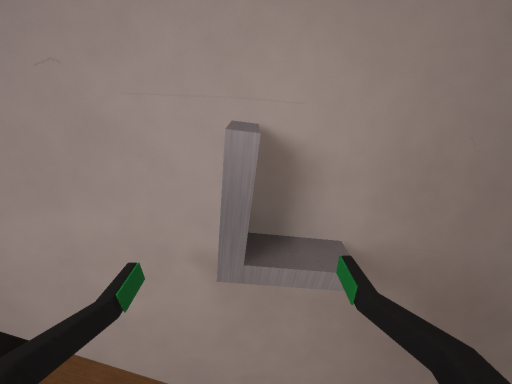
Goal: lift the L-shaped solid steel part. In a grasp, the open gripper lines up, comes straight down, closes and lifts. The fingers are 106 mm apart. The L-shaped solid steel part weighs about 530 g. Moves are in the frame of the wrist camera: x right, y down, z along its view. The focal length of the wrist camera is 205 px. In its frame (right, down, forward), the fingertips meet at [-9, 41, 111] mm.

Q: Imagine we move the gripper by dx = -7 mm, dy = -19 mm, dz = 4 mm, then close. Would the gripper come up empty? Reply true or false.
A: false
